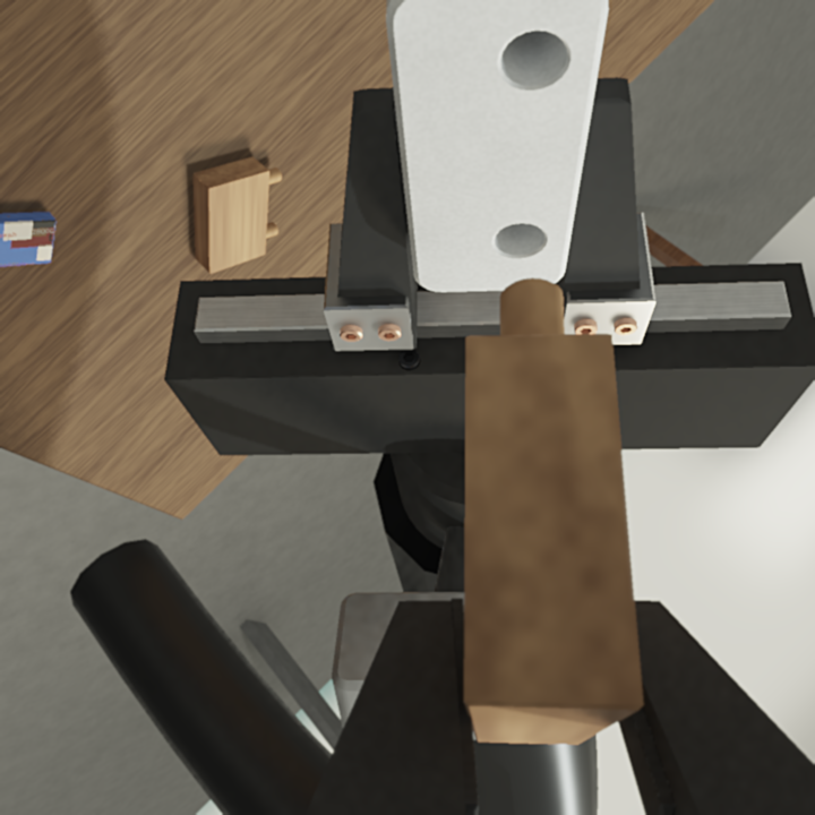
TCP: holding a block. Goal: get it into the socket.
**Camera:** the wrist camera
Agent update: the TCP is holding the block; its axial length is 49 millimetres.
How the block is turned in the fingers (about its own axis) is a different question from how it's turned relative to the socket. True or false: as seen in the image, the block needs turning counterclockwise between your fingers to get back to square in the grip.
False

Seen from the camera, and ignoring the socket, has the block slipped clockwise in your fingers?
No

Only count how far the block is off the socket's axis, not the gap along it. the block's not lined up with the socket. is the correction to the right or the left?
to the right

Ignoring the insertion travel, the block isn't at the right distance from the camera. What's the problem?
It's too far from the camera.

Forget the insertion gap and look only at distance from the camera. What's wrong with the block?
Too far from the camera.
